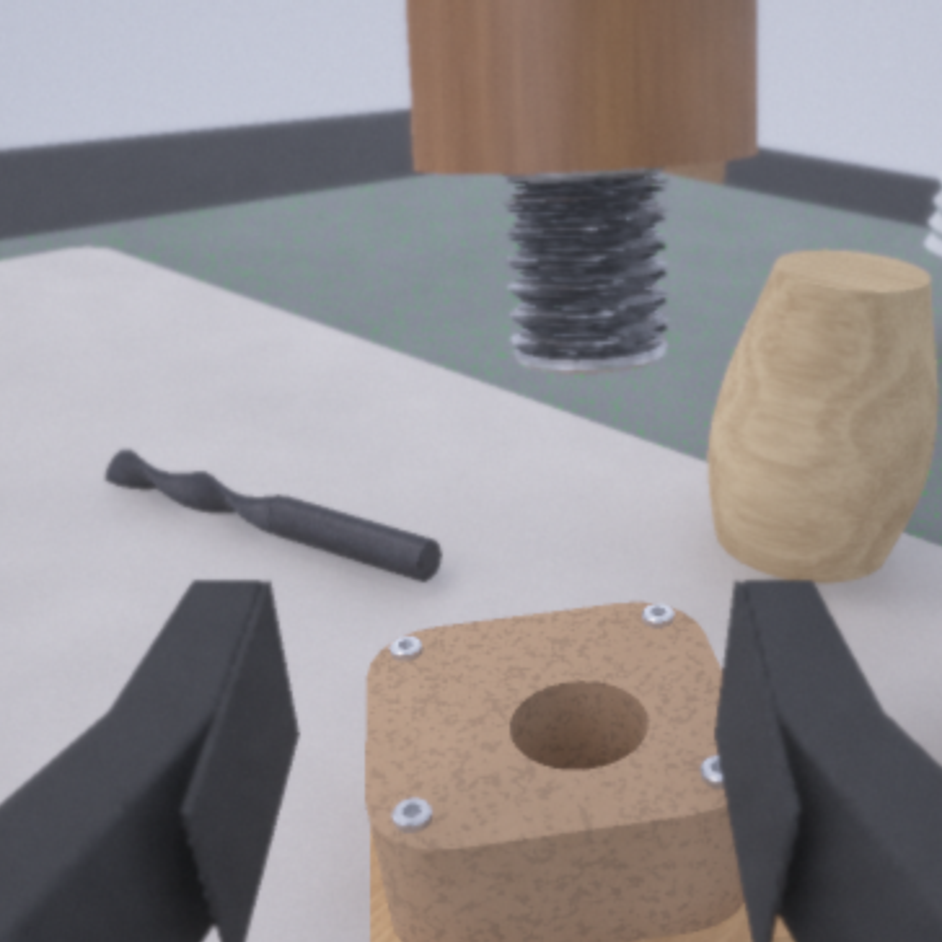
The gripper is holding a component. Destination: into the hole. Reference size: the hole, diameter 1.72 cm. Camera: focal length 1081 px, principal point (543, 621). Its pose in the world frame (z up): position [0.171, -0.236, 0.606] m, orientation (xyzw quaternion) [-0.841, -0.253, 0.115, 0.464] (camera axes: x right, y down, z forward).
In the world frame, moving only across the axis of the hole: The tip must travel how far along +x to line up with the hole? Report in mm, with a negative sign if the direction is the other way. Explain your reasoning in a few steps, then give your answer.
Move right ≈ -3.6 mm, along [0.84, 0.53, 0.11]
Move farther from the camera ≈ -1.5 mm, along [-0.53, 0.85, 0.01]
x: -3.6 × 0.84 + -1.5 × -0.53 = -2.2 mm
Answer: -2.2

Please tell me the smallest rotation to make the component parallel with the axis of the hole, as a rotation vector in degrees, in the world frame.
[7, 3, 1]

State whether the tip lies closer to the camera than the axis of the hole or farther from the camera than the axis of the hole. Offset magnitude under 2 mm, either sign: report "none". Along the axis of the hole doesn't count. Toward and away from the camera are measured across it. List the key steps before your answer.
Tip at (590, 356), hole at (578, 723)
Gap along the axis ≈ 45.9 mm
Pushed straight in, it lands at (607, 713)
Its miss has a component of 7.8 px farther from the camera
Scale that way ≈ 5.12 px/mm
Offset = 7.8 / 5.12 = 1.5 mm
Answer: none

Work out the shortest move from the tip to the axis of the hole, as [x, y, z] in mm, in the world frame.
[-2.2, -3.2, -0.4]

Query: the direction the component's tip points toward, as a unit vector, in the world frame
[0.14, -0.05, -0.99]

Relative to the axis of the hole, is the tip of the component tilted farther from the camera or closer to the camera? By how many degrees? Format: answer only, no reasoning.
7° closer

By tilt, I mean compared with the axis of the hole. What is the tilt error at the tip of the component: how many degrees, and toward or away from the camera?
7° toward the camera
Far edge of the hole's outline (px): (577, 681)
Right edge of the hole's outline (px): (648, 719)
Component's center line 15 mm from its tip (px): (585, 196)
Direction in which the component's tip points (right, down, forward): [0.05, 0.90, 0.44]
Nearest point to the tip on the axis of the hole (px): (554, 364)
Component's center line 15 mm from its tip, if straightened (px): (582, 200)
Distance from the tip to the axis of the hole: 3.9 mm
